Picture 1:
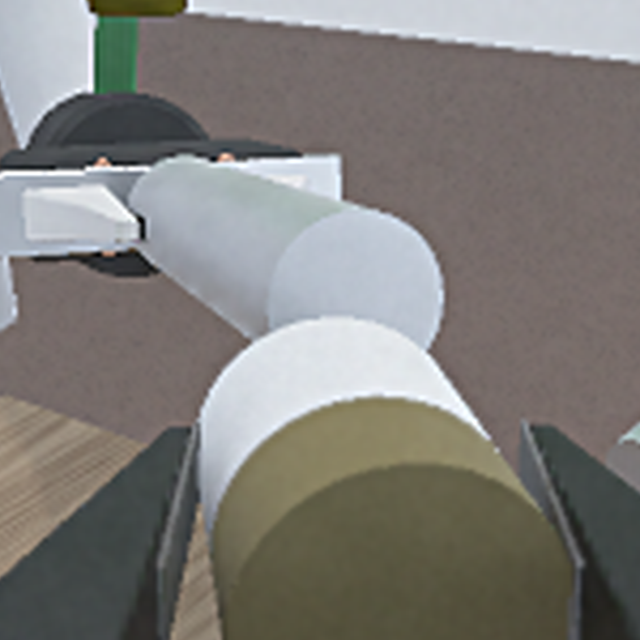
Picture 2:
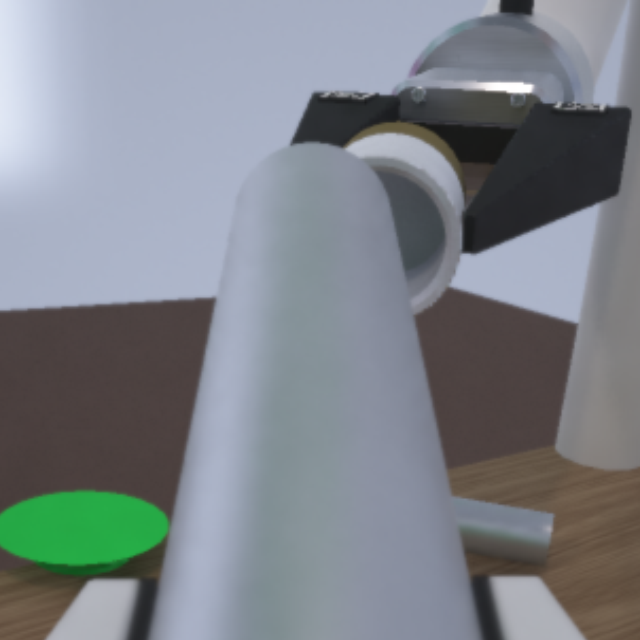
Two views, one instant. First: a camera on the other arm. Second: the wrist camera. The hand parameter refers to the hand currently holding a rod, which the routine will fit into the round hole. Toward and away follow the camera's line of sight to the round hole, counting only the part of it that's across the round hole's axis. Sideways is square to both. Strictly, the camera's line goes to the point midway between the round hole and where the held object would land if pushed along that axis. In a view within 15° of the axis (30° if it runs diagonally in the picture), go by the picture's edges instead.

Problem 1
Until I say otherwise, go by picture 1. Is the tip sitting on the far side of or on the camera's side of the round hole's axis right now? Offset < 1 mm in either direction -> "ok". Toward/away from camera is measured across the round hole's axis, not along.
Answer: camera's side
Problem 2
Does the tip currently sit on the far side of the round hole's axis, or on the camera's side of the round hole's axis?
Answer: camera's side
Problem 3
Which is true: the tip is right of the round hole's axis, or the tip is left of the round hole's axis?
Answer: right
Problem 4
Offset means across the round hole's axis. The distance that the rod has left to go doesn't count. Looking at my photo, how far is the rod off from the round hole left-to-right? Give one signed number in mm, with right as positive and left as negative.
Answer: +13.5 mm
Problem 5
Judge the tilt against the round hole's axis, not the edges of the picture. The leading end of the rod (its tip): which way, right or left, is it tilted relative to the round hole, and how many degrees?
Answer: Right, 10.9°
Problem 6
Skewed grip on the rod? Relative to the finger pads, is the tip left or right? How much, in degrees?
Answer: 0.0°
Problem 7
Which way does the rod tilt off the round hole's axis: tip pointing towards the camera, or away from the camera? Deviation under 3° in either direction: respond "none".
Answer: none
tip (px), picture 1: (357, 303)
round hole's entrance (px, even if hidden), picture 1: (329, 444)
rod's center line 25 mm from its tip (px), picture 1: (311, 279)
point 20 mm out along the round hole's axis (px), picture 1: (309, 395)
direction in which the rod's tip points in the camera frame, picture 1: [0.32, 0.20, -0.93]
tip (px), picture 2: (312, 224)
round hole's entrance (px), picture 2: (377, 243)
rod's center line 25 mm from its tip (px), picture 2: (313, 274)
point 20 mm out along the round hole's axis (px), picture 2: (367, 268)
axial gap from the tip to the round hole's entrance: 31.5 mm
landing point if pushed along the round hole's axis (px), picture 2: (335, 190)
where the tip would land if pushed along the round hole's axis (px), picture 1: (396, 366)
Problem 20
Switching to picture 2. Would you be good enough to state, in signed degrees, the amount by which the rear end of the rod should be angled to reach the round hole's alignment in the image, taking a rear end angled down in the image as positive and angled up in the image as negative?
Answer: -6.0°
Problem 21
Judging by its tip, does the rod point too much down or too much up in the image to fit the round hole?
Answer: up
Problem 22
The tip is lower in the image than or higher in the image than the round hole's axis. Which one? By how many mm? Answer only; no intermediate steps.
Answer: 11.3 mm higher
